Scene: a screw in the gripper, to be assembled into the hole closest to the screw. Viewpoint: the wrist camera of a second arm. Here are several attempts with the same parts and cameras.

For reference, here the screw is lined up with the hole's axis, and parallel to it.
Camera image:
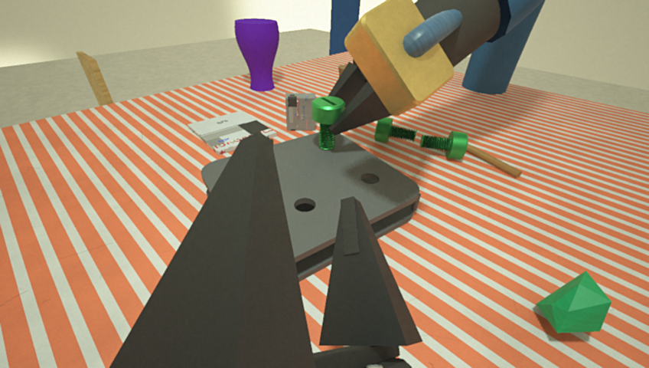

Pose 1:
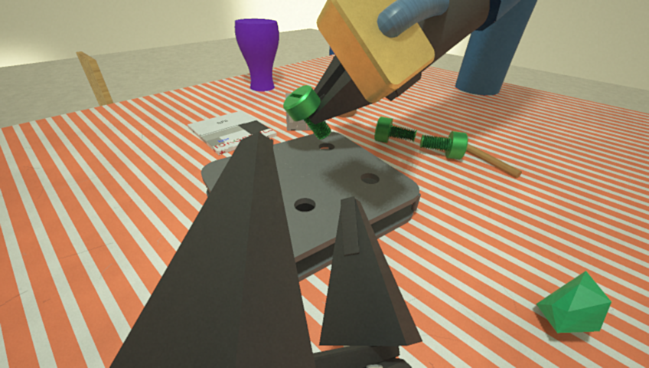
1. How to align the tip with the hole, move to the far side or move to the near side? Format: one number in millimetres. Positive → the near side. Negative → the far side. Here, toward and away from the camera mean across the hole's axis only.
-4.9

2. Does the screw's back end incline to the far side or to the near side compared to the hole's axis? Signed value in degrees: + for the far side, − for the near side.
-8

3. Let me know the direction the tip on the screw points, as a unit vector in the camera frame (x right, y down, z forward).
[0.54, 0.61, 0.58]

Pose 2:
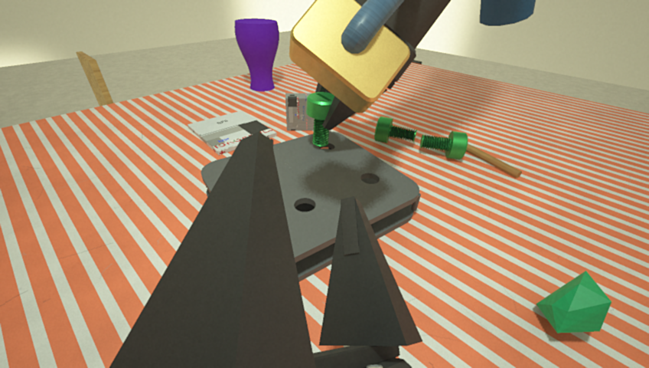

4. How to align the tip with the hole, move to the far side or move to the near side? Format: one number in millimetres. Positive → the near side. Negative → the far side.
0.0

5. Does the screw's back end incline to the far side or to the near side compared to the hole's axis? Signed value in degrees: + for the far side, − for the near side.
1

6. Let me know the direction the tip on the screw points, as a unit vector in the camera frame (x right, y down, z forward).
[-0.08, 0.81, 0.58]

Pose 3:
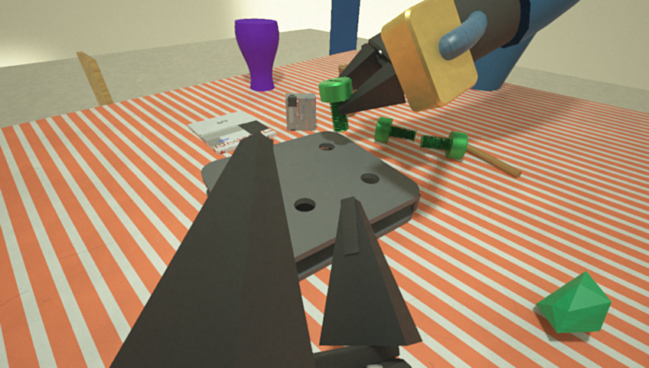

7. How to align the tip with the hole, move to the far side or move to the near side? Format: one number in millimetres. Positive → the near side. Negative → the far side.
5.7

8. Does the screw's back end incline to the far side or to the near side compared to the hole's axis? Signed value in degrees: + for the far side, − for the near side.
7

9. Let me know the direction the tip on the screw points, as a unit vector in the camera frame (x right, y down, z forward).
[0.16, 0.86, 0.48]

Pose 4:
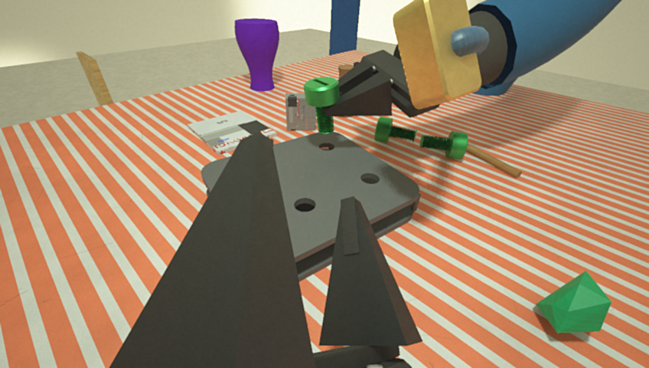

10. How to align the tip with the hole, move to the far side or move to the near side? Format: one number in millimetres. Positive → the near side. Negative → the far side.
-2.2

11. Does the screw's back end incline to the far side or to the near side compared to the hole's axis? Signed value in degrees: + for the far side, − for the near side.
-2

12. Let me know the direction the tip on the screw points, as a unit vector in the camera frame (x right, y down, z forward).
[0.11, 0.78, 0.62]

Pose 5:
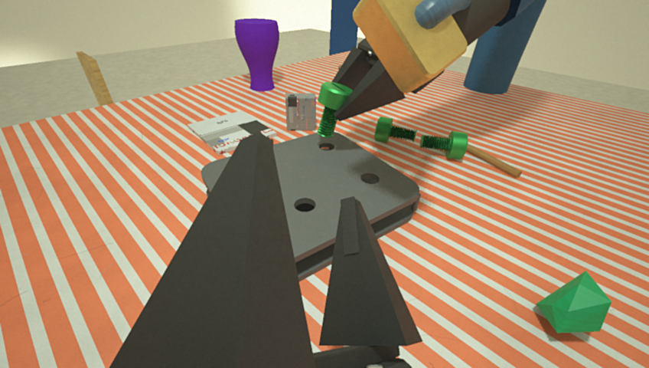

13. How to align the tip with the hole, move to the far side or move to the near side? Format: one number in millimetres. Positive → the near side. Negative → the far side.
-0.2

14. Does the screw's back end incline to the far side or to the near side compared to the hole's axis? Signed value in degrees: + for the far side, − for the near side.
4

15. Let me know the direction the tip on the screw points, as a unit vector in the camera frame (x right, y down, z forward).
[-0.26, 0.81, 0.52]

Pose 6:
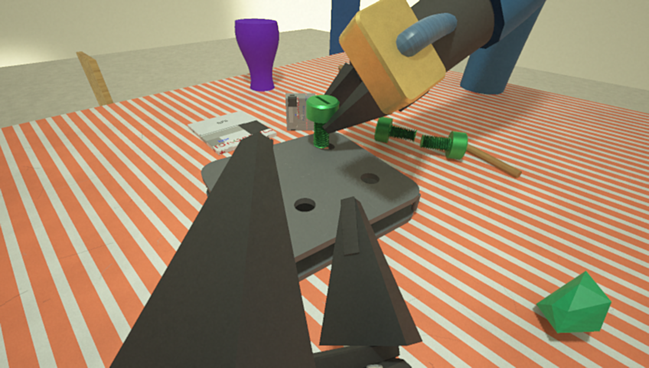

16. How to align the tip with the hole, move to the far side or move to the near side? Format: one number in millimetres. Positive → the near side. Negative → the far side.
3.1

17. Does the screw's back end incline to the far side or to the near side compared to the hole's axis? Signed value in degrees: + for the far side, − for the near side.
-1

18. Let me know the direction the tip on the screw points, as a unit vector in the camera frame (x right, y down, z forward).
[-0.04, 0.79, 0.61]

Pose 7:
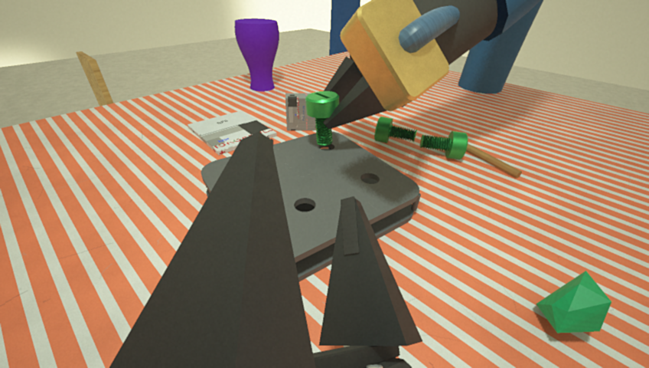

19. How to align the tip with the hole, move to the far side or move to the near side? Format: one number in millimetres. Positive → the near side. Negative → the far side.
-0.9

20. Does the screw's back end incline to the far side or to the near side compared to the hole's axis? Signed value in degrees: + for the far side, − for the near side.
2

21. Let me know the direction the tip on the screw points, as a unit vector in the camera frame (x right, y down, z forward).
[0.05, 0.83, 0.55]
